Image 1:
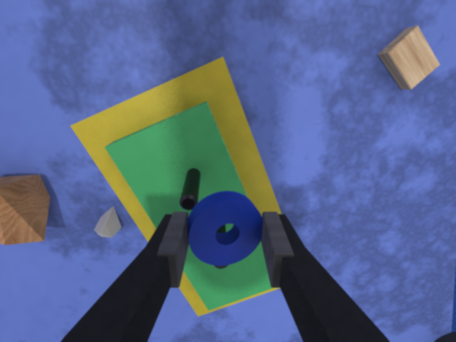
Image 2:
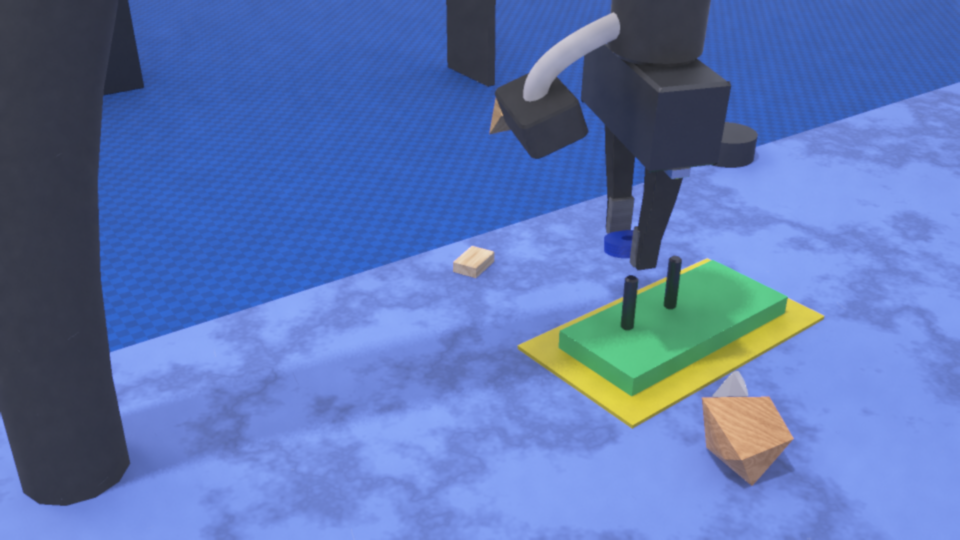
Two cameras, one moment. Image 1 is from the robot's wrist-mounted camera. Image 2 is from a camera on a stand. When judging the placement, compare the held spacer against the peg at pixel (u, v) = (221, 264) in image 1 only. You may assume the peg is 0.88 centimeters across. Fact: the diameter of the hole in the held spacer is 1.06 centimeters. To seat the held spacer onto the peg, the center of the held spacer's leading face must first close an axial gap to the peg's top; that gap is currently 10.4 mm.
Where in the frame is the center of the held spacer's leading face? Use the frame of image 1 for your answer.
[223, 223]
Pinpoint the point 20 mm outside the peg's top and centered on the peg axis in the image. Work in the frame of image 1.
[223, 295]
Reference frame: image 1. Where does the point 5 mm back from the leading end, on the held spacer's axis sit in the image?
[225, 229]
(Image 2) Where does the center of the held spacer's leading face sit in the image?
[629, 250]
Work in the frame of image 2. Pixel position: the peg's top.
[675, 257]
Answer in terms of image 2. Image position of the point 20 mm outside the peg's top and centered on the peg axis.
[678, 231]
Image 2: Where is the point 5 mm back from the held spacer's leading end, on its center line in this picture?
[629, 243]
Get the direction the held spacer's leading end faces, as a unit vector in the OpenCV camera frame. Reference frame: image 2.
[0.06, 0.94, 0.34]
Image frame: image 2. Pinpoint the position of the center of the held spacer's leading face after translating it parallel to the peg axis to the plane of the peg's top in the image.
[628, 264]
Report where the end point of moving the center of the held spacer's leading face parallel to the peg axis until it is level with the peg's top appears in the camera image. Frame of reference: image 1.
[222, 211]
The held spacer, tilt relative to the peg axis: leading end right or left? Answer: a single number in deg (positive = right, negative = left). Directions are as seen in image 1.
-10.5
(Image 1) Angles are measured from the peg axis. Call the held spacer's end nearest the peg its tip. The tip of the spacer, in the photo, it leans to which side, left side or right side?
left
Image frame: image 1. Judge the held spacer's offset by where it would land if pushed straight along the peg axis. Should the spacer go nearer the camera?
No
